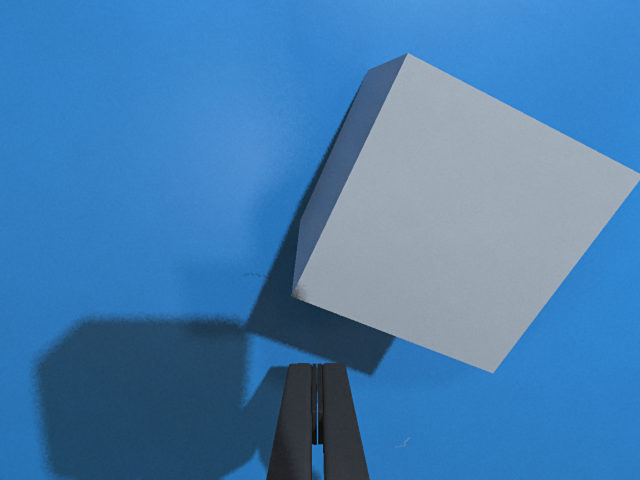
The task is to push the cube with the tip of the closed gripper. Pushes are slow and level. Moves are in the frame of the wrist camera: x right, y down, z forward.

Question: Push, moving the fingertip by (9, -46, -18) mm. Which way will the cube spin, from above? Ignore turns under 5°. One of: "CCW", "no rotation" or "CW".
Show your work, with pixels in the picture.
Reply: The push goes from (317, 378) to (365, 167).
In the picture, it goes mostly up.
The center of mass is at (423, 204). Projected to the push's height, it's at (420, 200).
The push's line passes left of the center of mass.
Pushing up, left of the center of mass, turns it clockwise.
Answer: CW
